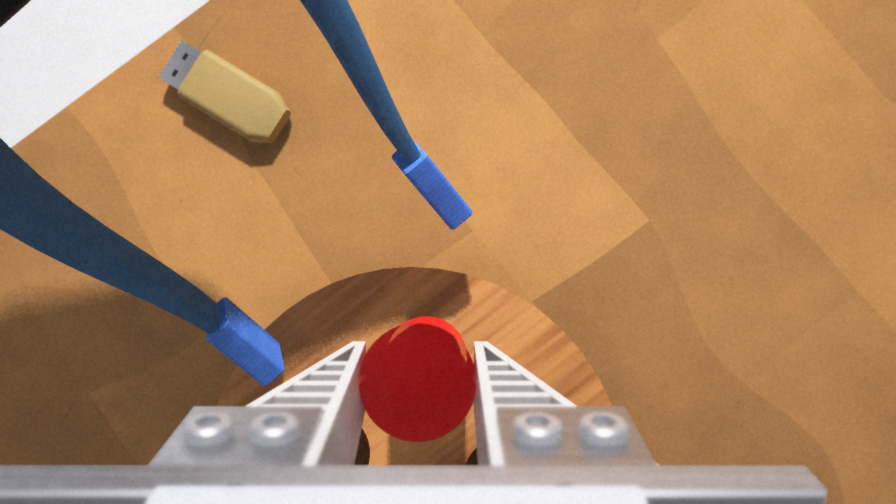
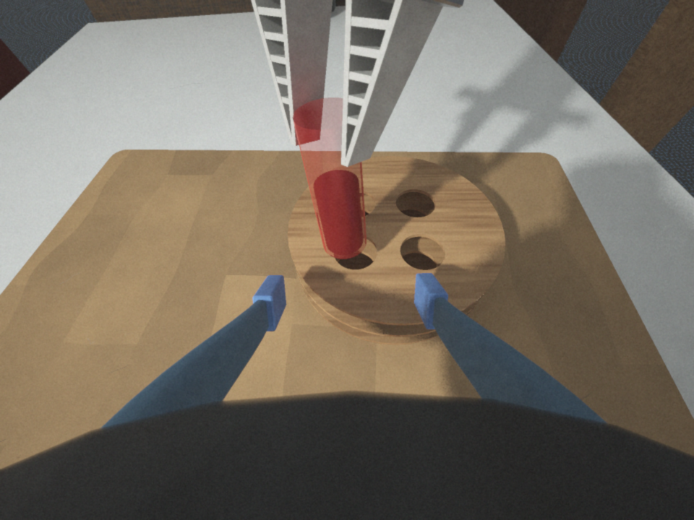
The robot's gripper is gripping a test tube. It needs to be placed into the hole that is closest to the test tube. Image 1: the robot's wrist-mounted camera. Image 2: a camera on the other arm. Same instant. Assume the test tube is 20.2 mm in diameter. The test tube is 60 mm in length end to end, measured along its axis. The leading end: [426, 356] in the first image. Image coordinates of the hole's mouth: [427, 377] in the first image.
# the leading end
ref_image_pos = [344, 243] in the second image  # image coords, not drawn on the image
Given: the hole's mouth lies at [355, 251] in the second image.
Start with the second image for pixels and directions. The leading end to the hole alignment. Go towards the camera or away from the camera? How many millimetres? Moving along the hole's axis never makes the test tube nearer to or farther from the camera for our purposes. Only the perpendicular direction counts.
4.0 mm away

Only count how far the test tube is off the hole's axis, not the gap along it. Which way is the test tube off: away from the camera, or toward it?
toward

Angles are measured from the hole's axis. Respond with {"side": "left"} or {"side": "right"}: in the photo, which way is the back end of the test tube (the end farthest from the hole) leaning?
{"side": "left"}

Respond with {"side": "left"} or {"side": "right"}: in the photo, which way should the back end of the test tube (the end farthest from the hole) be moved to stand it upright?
{"side": "right"}

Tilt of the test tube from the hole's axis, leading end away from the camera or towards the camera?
towards

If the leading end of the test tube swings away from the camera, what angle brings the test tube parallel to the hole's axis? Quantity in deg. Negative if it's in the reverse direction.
5
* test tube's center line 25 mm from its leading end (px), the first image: [423, 364]
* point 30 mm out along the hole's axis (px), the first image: [412, 387]
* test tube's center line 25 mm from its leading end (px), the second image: [338, 201]
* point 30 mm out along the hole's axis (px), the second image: [354, 209]
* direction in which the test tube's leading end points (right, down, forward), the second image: [0.09, 0.62, 0.78]
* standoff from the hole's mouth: 12.3 mm
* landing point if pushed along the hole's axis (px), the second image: [345, 258]
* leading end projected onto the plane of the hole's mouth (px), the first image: [432, 354]
